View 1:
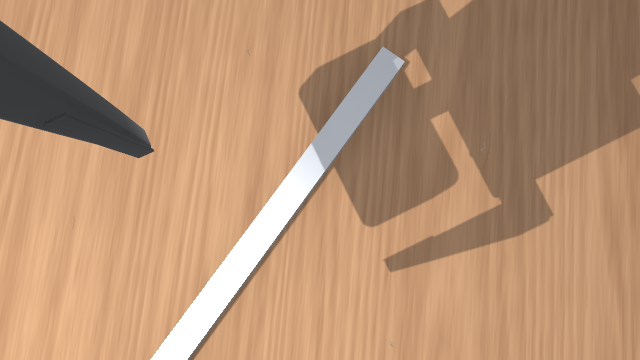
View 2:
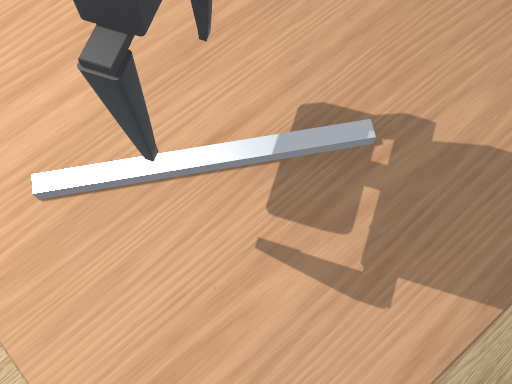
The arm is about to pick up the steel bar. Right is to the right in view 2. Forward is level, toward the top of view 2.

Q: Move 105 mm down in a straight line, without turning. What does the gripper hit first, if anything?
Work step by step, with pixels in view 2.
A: Path of the gripper's tip: [179, 93] to [195, 161]
Height above the table: 116 mm to 11 mm
Nothing is in the way.
Answer: Nothing
